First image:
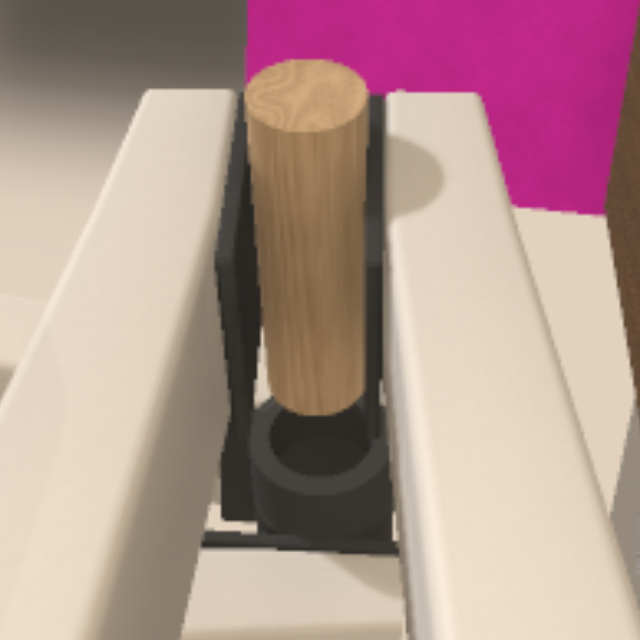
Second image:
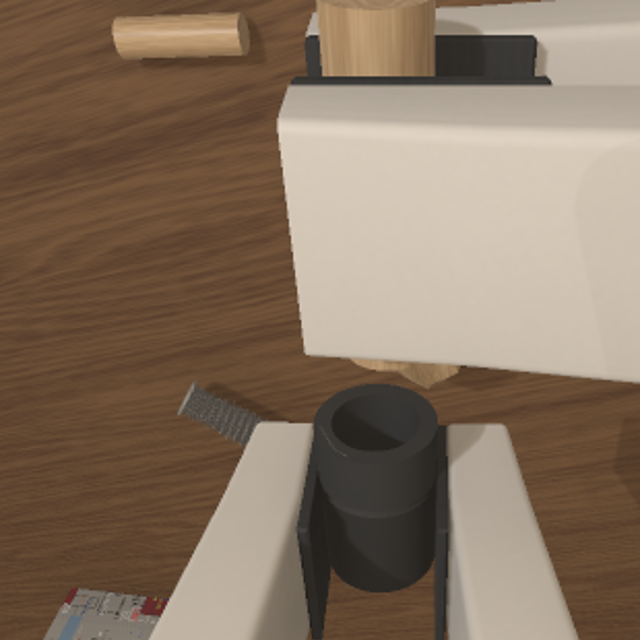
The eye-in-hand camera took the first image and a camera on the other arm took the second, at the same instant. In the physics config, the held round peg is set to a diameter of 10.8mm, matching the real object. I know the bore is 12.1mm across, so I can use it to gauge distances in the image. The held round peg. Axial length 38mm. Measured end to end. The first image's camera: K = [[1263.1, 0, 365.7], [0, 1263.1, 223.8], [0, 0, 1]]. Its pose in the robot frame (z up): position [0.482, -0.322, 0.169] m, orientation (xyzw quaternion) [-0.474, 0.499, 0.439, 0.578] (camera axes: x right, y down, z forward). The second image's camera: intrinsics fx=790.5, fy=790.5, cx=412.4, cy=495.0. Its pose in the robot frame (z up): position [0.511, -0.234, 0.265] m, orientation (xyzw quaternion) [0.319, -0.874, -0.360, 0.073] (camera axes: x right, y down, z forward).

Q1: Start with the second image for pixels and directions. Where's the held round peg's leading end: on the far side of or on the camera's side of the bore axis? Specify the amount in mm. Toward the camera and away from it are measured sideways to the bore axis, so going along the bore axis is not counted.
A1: 0.2 mm to the camera's side
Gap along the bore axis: 12.5 mm
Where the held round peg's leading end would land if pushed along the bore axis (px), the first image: (320,447)
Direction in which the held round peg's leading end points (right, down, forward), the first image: [0.00, 0.74, 0.68]
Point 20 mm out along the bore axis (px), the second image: (369,291)

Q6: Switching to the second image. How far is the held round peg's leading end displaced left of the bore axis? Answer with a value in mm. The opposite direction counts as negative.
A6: -1.9

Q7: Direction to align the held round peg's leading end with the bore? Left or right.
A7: Left
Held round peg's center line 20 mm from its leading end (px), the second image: (382,187)
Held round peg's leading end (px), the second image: (387,344)
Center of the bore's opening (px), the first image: (321,434)
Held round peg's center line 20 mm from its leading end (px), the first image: (312,242)
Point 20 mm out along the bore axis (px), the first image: (316,316)
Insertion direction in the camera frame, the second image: [0.00, 0.70, 0.71]
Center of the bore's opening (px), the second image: (375,421)
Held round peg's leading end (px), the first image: (317,376)
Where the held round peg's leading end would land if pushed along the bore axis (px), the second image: (389,422)
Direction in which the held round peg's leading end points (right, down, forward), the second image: [0.00, 0.70, 0.71]
